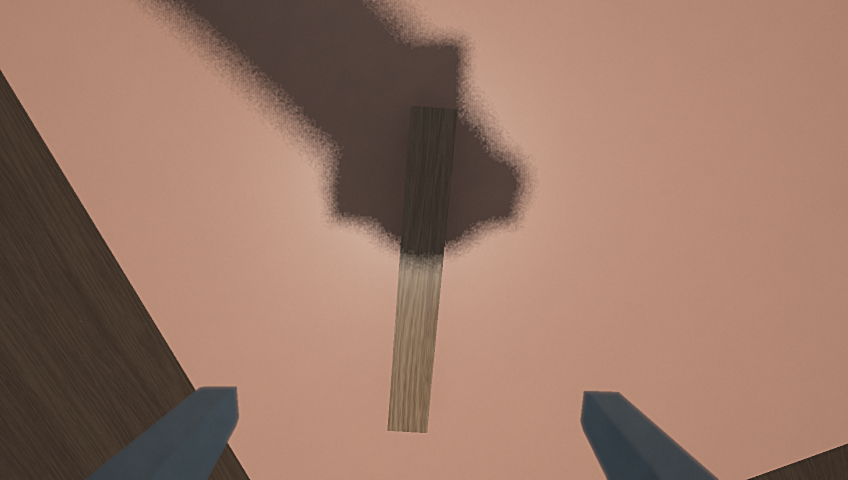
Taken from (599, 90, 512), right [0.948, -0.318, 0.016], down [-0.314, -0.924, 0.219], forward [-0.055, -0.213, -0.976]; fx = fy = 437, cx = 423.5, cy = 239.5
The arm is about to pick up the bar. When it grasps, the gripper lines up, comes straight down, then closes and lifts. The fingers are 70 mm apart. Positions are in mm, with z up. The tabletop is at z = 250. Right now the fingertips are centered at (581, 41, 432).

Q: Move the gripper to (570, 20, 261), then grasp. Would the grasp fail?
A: No.

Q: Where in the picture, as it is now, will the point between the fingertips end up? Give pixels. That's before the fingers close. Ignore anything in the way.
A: (408, 272)

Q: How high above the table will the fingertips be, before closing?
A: 11 mm
